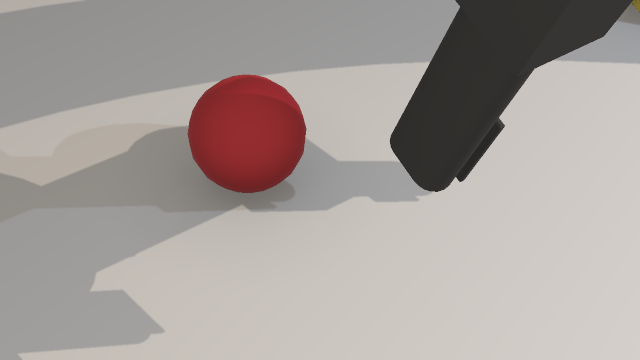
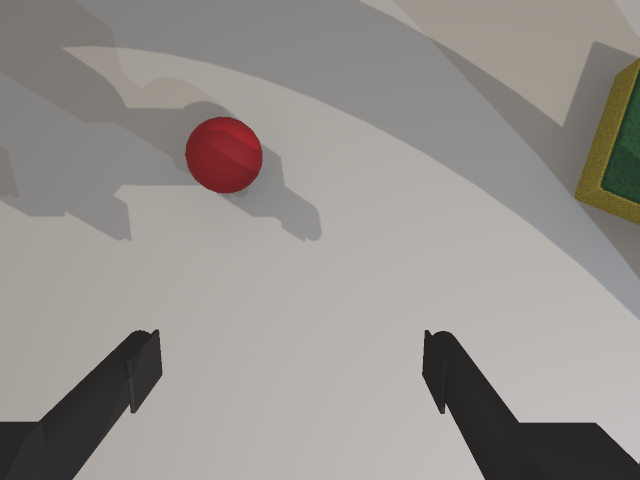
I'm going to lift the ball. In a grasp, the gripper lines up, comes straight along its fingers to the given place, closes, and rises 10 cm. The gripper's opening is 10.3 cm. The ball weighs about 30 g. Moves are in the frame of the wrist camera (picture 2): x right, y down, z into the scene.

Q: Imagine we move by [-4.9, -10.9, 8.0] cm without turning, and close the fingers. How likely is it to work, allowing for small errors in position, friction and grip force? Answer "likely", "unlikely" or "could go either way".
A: could go either way
